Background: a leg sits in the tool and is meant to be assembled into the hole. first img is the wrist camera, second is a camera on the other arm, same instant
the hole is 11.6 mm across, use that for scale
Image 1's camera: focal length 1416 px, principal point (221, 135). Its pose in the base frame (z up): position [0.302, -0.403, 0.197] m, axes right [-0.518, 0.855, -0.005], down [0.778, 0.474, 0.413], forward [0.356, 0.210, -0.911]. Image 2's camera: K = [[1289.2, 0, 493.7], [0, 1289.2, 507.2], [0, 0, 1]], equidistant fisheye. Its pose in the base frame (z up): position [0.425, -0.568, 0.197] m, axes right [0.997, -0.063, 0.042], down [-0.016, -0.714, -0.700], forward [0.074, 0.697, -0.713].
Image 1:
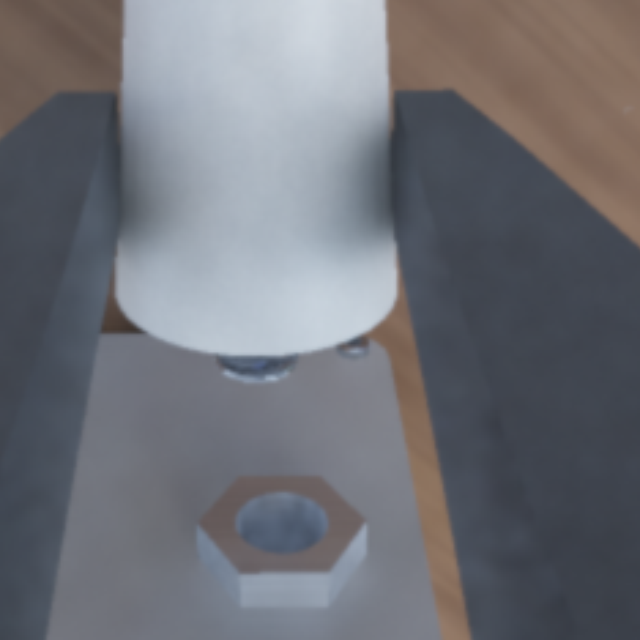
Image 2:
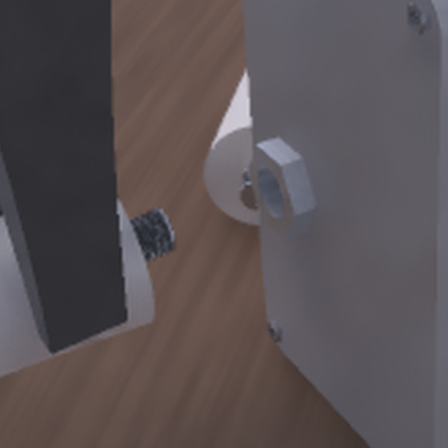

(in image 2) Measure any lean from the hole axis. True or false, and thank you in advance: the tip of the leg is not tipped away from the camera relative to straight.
True
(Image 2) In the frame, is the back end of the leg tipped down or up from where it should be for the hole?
down
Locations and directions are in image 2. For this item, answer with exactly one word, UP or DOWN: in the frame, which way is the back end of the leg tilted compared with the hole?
DOWN
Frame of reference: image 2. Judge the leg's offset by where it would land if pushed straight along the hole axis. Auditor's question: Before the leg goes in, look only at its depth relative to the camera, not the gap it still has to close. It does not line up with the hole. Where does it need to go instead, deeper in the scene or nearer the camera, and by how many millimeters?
Deeper in the scene, 3.7 mm
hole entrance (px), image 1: (281, 522)
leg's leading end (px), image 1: (256, 361)
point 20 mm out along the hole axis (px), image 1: (281, 389)
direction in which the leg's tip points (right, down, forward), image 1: [0.01, 0.93, 0.37]
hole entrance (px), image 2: (270, 192)
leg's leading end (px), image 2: (165, 229)
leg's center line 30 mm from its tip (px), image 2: (28, 286)
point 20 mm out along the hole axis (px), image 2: (184, 222)
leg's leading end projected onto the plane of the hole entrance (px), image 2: (277, 190)
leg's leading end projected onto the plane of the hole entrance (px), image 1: (257, 533)
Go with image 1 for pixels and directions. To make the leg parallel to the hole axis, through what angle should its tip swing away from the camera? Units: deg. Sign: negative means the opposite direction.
2.7
